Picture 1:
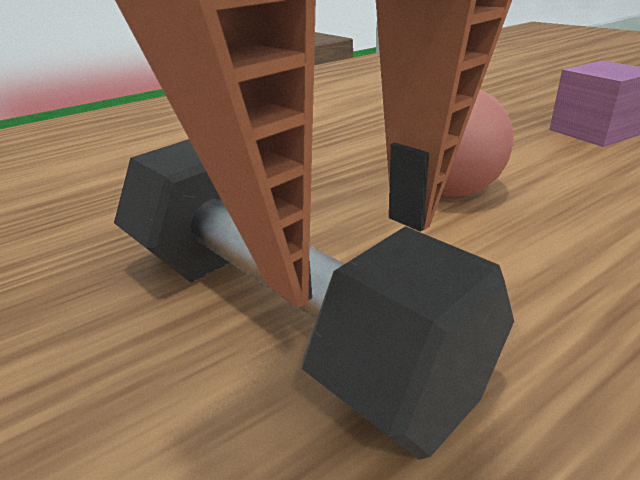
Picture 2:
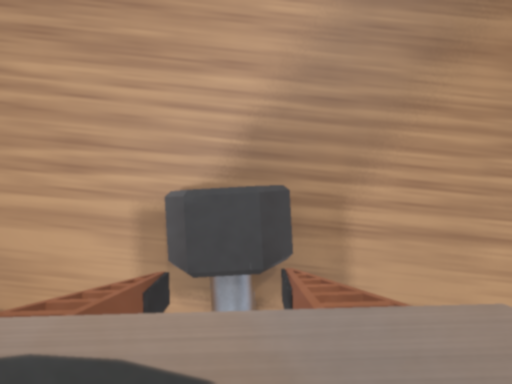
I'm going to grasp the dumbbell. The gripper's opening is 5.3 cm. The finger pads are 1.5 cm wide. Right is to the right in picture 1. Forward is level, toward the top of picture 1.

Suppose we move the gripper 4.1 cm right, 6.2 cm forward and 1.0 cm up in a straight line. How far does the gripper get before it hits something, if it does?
All the way
